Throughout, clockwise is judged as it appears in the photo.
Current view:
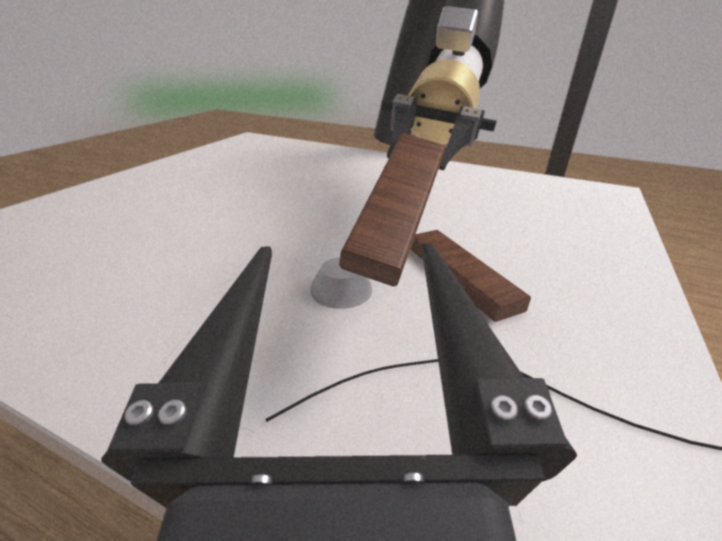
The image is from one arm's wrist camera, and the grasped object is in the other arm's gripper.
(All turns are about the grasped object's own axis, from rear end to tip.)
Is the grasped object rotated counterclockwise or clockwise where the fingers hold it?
clockwise
